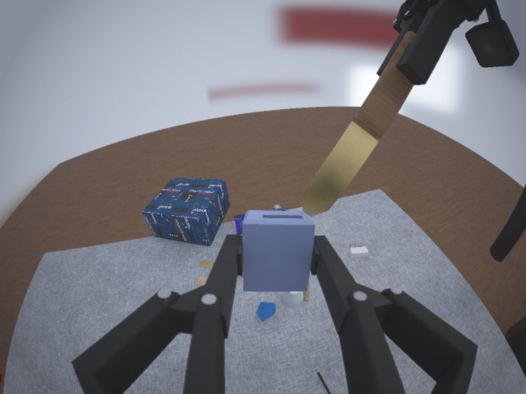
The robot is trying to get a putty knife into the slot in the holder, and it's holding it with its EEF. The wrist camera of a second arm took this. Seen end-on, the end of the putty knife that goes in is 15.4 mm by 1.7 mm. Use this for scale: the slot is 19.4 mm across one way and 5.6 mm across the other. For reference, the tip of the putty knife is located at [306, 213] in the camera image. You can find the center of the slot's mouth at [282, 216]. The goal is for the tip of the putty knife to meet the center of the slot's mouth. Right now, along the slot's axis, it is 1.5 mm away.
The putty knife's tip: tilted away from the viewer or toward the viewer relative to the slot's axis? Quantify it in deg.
away, 7°
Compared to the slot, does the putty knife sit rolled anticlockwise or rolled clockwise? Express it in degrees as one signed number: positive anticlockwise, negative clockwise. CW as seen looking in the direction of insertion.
-12
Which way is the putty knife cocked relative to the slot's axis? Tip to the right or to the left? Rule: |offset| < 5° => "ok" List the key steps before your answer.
Tip at [306, 213]
50 mm back along its center line: [366, 129]
If it were straight, that would be at [310, 110]
The difference has a component of 54.7 px to the right
At about 2.08 px/mm, that's 54.7 / 2.08 = 26.3 mm
Its rear end leans asin(26.3 / 50) = 32° that way, so its tip points to the left
Answer: left
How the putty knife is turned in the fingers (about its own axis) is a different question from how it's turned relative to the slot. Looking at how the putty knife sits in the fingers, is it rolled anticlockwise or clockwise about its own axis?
clockwise
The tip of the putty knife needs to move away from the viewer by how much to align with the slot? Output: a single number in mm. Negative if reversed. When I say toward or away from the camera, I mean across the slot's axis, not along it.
-2.8
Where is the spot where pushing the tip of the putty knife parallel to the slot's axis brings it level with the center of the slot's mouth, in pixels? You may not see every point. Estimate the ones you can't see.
[306, 216]
